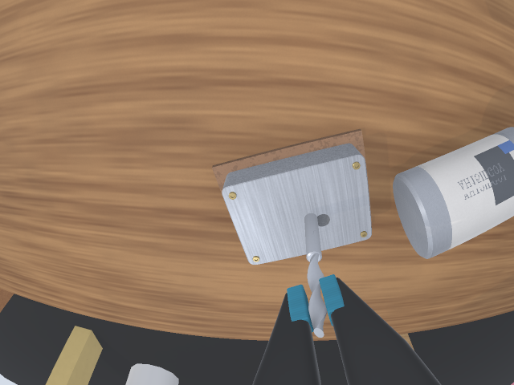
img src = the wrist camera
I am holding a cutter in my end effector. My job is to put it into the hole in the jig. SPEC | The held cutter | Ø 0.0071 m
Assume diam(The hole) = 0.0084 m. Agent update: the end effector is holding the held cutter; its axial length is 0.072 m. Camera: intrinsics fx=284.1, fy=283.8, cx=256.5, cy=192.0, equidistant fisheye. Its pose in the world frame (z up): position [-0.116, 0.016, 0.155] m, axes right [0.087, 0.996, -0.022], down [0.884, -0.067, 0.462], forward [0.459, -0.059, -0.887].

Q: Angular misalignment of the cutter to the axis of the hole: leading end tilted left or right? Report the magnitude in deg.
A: 5° right
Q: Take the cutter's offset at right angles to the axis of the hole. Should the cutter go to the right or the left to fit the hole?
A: It should go to the right.
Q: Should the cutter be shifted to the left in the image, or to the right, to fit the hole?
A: It should be shifted to the right.
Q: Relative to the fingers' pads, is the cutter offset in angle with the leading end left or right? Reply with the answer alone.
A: Right
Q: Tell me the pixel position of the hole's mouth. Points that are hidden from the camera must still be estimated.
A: (322, 220)
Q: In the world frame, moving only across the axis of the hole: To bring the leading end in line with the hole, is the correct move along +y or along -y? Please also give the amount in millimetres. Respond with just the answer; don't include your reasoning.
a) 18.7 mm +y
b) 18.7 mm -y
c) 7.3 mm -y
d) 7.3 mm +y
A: d
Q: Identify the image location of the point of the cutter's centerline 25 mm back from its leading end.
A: (313, 247)
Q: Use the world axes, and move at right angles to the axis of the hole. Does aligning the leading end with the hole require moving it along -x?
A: No
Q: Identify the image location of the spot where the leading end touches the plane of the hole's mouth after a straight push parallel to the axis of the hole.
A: (310, 215)
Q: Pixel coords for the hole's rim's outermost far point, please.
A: (324, 226)
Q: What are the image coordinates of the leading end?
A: (310, 217)
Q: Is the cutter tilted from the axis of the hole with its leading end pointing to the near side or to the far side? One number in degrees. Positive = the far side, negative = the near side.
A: 0
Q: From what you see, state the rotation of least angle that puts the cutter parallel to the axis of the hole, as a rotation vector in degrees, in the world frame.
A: [-5, -2, 0]
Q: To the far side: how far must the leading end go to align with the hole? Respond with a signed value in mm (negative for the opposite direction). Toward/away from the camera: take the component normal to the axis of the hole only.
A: 5.9
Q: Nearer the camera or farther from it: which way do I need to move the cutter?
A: Farther from it.
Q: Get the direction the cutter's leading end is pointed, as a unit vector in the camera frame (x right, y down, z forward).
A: [0.10, -0.49, 0.87]
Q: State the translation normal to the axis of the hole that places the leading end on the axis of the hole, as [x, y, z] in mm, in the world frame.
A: [4.2, 7.3, 0.0]
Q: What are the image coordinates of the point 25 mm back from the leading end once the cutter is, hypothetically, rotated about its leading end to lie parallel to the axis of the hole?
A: (317, 246)
